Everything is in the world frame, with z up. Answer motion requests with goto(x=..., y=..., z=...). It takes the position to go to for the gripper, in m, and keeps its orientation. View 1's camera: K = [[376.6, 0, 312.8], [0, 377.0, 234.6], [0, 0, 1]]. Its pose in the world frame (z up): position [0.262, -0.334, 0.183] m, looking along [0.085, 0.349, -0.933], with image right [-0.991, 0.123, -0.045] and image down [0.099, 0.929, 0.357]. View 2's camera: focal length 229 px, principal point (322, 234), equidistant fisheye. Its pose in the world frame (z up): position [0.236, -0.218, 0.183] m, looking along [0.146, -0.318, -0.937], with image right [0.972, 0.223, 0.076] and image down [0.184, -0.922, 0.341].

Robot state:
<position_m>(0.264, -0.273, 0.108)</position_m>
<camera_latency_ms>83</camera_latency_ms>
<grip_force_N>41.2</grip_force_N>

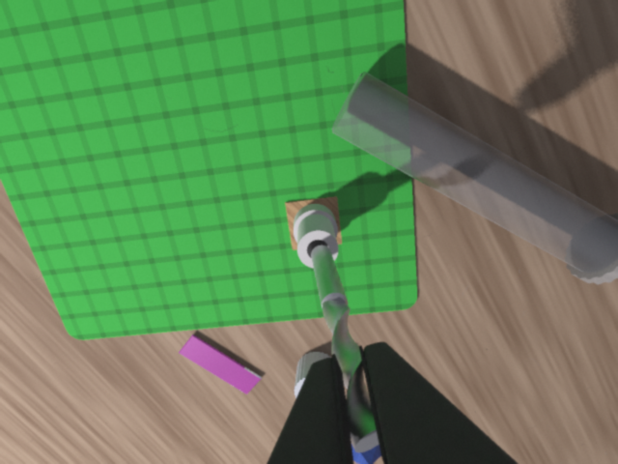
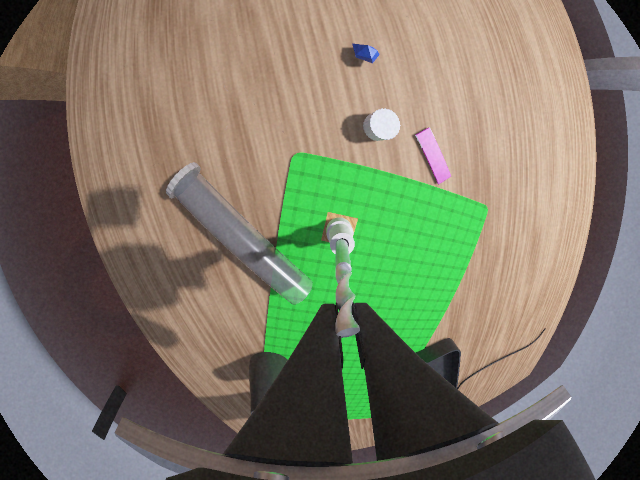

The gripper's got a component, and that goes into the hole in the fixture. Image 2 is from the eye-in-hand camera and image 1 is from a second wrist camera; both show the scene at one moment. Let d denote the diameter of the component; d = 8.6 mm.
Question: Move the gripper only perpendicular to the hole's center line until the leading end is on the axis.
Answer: goto(x=0.265, y=-0.274, z=0.108)
